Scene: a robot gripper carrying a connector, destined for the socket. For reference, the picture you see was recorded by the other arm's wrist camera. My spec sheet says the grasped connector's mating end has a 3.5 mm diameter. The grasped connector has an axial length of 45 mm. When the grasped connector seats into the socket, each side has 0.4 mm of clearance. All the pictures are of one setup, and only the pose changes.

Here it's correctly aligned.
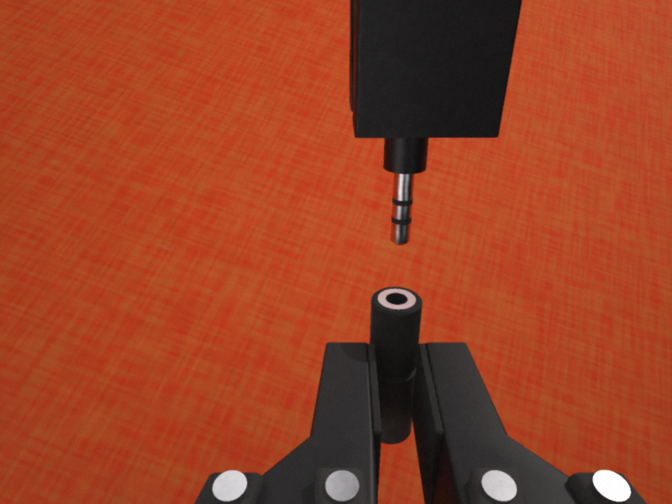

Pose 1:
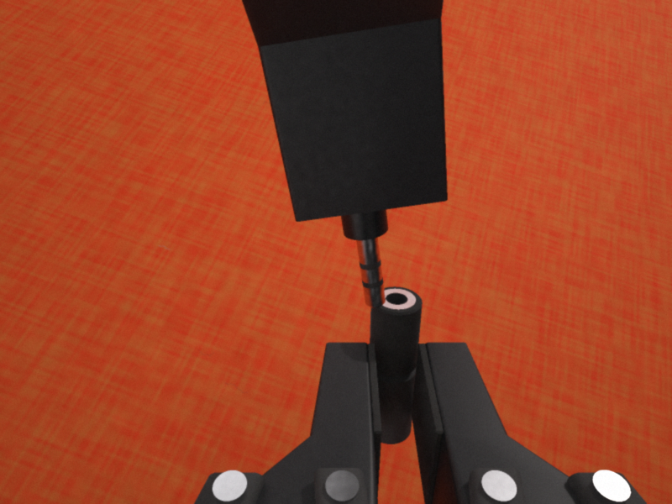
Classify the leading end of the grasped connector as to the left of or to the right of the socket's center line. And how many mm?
Left, 3.7 mm
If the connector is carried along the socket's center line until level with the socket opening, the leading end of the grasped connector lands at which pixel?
[374, 326]
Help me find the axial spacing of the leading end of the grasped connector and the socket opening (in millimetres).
4.7 mm

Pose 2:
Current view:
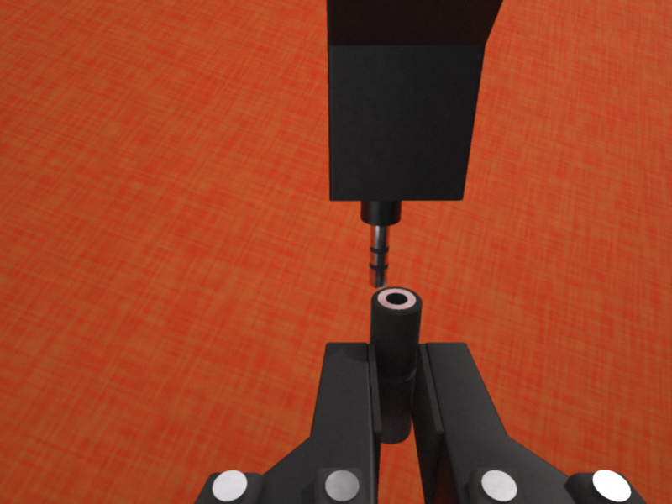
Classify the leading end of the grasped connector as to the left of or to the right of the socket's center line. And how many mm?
Left, 3.7 mm
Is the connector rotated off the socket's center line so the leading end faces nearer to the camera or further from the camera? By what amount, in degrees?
0.0°
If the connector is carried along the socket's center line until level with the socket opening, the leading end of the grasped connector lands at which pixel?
[377, 296]
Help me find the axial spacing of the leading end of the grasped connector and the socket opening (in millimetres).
2.6 mm
